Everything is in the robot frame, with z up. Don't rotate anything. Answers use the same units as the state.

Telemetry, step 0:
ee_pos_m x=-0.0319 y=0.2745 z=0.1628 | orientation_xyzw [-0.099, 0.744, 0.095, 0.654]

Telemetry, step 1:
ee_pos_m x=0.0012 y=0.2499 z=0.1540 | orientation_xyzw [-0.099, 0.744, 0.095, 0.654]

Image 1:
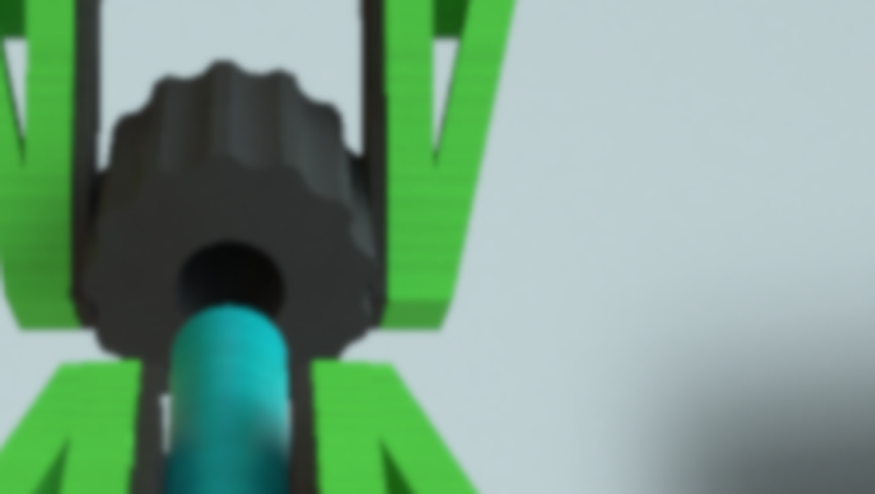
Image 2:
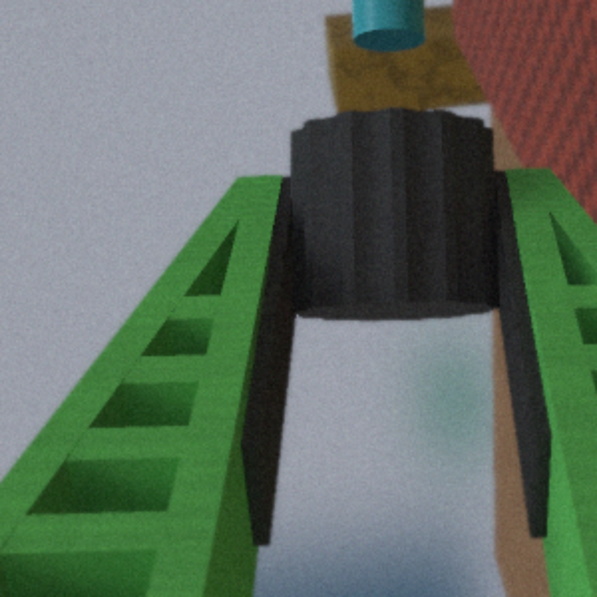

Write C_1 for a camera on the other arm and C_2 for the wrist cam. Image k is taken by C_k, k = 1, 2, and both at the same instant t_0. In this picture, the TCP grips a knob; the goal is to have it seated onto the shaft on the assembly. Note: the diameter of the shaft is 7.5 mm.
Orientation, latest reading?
[-0.099, 0.744, 0.095, 0.654]
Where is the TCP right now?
x=0.0012 y=0.2499 z=0.1540
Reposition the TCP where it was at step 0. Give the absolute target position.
x=-0.0319 y=0.2745 z=0.1628
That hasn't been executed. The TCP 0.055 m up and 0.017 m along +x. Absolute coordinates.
x=0.0182 y=0.2499 z=0.2090
